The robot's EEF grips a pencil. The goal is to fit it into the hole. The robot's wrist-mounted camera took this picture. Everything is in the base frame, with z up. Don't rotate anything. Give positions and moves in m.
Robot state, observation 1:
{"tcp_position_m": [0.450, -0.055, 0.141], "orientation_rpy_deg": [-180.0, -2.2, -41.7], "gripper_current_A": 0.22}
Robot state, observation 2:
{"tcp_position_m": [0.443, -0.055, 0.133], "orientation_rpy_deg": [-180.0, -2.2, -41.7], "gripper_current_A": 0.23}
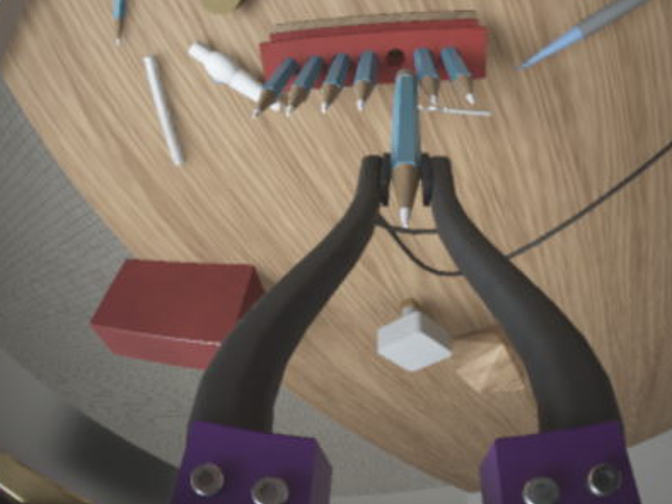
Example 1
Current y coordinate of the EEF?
-0.055 m
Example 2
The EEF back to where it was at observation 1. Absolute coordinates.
[0.450, -0.055, 0.141]
